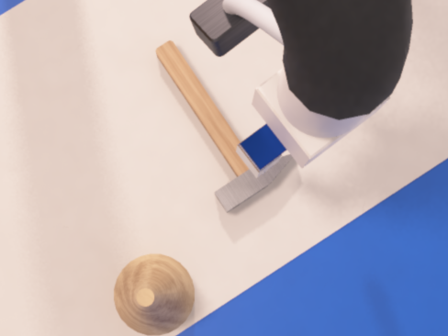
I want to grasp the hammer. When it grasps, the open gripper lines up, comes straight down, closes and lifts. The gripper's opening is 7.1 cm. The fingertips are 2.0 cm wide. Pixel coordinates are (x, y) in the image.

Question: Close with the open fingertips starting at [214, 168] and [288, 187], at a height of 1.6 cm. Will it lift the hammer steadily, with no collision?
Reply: Yes
